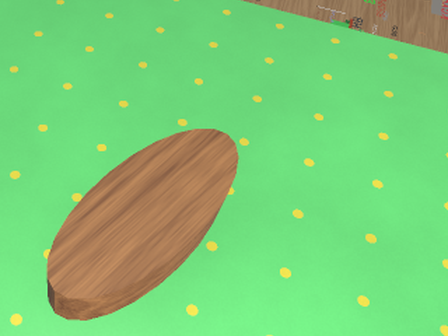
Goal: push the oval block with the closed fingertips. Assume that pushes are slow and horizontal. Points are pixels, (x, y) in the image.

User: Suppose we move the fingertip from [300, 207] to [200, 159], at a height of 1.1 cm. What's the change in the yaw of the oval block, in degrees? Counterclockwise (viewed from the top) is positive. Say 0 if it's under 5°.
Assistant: 21
